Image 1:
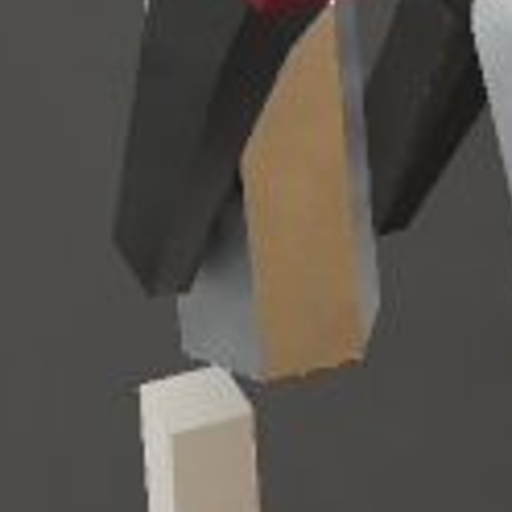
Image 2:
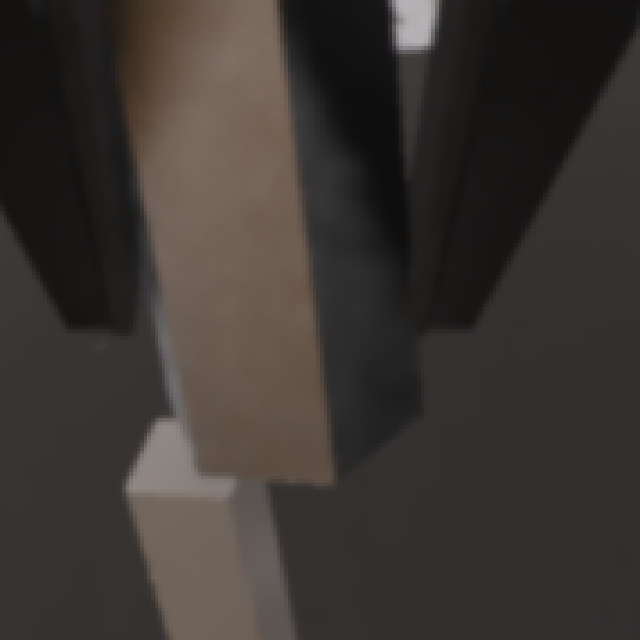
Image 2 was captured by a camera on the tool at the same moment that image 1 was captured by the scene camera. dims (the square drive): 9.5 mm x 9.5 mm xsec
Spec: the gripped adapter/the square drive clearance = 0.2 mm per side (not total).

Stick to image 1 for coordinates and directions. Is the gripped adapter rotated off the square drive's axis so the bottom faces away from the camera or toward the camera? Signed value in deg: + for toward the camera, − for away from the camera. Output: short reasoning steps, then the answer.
If it were straight, the gripped adapter would be seen about 55° from end-on
It's seen about 60° from end-on
Its top leans 60 - 55 = 5° away from the camera, so its bottom points toward the camera
Final answer: 5
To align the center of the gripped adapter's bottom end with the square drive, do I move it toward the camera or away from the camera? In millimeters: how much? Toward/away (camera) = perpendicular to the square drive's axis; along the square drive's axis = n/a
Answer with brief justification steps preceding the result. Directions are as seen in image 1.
Image 1: bottom at [282, 330], square drive at [195, 398]
Image 2: bottom at [293, 411], square drive at [191, 456]
Let g be the gap along the axis, d the offset away from image 1's camera, and s the offset to the right in image 1
s ≈ 9.4 mm
In image 1 it looks 6.4 mm out along the axis: 0.81 g + 0.58 d - 0.01 s = 6.4
In image 2 it looks 9.1 mm across the axis (right is positive): 0.69 d + 0.72 s = 9.1
Solving: g = 5.6 mm, d = 3.4 mm
Final answer: Toward, 3.4 mm
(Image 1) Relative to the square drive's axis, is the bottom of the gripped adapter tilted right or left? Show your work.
Bottom at [282, 330]
20 mm back along its center line: [265, 159]
If it were straight, that would be at [272, 167]
The difference has a component of 5.9 px left
At about 9.94 px/mm, that's 5.9 / 9.94 = 0.6 mm
Its top leans asin(0.6 / 20) = 2° that way, so its bottom points right
Final answer: Right
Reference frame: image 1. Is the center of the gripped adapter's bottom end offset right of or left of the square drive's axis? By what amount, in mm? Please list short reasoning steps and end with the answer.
Bottom at [282, 330], square drive at [195, 398]
Gap along the axis ≈ 5.5 mm
Pushed straight on, it lands at [284, 374]
Its miss has a component of 90.5 px right
Scale that way ≈ 9.65 px/mm
Offset = 90.5 / 9.65 = 9.4 mm
Final answer: Right, 9.4 mm
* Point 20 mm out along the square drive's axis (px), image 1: [183, 238]
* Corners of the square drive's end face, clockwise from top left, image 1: [137, 385], [222, 363], [254, 412], [168, 435]
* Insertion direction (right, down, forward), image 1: [0.08, 0.81, 0.59]
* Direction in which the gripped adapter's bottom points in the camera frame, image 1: [0.11, 0.85, 0.52]
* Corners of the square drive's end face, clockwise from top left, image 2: [157, 419], [255, 423], [229, 498], [123, 492]
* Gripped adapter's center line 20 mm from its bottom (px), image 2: [263, 191]
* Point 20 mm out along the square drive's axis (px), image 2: [145, 266]
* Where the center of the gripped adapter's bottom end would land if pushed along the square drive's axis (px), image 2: [302, 460]
